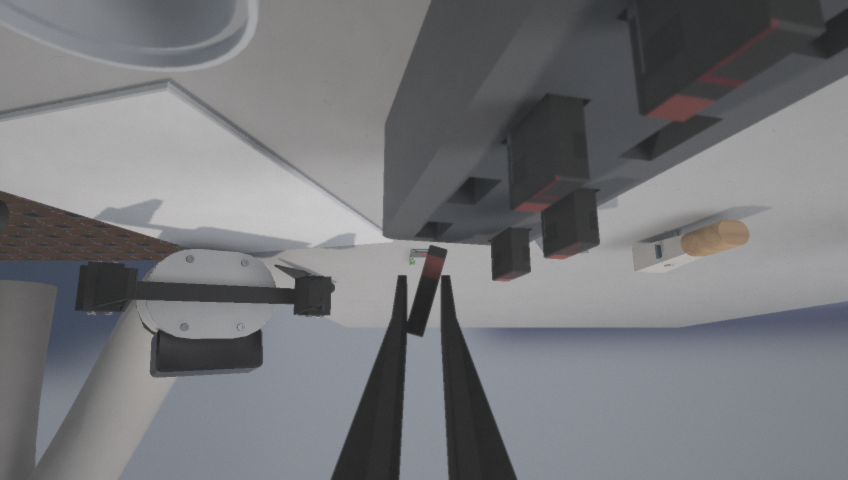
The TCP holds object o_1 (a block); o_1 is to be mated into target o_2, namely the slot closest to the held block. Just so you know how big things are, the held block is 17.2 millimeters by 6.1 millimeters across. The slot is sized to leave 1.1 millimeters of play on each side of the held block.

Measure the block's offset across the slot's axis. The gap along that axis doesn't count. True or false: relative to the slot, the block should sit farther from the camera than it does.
False
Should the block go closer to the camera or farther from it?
Closer
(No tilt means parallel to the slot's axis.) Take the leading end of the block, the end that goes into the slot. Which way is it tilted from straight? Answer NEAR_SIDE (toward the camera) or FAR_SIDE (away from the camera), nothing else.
NEAR_SIDE
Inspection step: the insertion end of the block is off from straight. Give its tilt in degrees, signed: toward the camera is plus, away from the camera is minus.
13°
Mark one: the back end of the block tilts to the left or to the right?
left
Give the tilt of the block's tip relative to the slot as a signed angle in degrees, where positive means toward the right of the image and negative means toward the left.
+16°
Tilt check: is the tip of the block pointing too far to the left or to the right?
right
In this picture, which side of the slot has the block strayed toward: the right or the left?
It has strayed toward the right.
